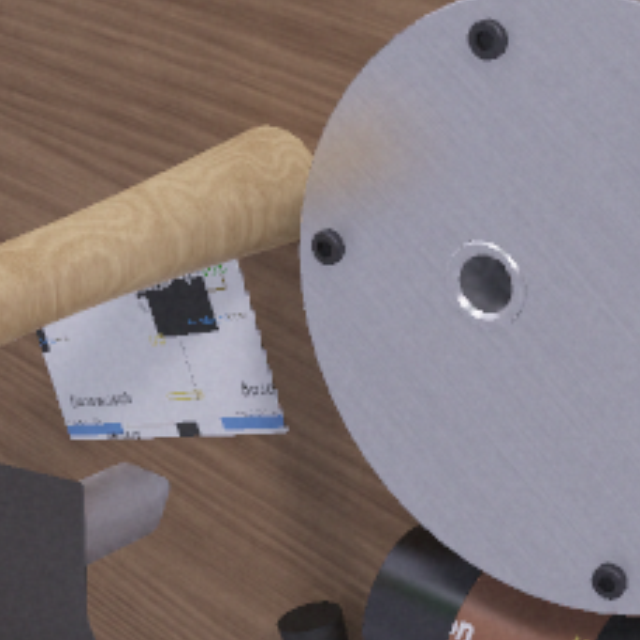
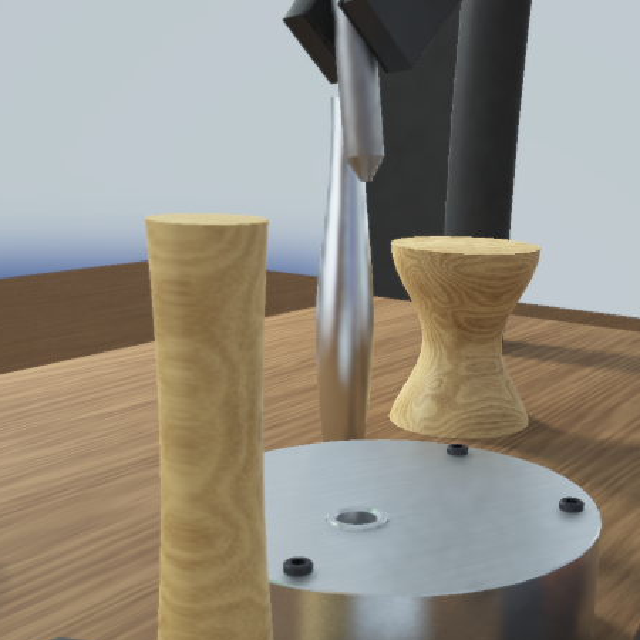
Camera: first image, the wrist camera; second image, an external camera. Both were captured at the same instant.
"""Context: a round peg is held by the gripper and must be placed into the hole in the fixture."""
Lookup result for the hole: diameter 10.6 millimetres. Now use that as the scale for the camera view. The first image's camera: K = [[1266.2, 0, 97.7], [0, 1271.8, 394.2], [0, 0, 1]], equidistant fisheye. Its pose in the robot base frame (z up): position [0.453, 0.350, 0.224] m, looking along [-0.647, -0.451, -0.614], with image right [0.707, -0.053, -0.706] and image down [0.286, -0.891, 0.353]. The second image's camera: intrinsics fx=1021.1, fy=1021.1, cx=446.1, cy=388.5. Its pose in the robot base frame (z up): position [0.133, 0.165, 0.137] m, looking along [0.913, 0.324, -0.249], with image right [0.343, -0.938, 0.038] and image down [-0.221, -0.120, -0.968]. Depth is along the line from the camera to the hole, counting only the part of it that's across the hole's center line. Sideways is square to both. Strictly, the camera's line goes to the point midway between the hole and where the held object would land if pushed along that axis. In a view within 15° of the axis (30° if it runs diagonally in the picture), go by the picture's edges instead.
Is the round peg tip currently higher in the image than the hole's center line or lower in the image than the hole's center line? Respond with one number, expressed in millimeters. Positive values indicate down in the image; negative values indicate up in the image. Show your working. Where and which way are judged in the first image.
Leading end at (162, 485), hole at (483, 285)
Gap along the axis ≈ 84.0 mm
Pushed straight in, it lands at (486, 289)
Its miss has a component of 5.1 px down in the image
Scale that way ≈ 5.77 px/mm
Offset = 5.1 / 5.77 = 0.9 mm
Final answer: 0.9
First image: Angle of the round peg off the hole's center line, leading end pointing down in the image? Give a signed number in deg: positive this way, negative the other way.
4
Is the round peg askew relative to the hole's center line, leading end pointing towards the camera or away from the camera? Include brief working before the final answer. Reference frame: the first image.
If it were straight, the round peg would be seen about 52° from end-on
It's seen about 45° from end-on
Its back end leans 52 - 45 = 7° towards the camera, so its leading end points away from the camera
Final answer: away
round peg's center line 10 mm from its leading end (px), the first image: (109, 510)
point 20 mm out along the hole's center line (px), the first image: (423, 321)
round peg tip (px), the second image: (366, 181)
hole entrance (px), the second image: (357, 515)
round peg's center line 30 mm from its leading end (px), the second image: (356, 49)
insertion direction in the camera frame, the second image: [-0.04, 0.97, 0.25]
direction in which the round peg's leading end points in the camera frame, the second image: [0.06, 0.98, 0.17]
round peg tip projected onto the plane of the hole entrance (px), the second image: (360, 514)
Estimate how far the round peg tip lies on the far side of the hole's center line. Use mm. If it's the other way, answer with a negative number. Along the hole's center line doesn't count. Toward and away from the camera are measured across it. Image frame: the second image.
0.5
